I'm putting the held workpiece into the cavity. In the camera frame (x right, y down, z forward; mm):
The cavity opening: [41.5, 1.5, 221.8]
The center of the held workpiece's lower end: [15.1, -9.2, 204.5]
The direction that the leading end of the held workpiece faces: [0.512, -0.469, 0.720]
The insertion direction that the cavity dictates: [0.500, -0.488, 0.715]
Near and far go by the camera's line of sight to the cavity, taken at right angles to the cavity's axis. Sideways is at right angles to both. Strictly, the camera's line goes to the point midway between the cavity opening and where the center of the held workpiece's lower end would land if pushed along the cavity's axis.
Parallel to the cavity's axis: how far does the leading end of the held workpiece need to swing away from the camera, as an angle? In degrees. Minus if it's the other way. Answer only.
-1
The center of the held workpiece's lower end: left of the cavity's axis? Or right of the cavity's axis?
Left
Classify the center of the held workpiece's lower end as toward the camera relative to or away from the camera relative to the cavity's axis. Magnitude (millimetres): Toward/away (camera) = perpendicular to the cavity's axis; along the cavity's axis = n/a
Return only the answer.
Toward, 7.3 mm
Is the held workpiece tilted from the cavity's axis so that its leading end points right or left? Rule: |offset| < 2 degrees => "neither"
neither
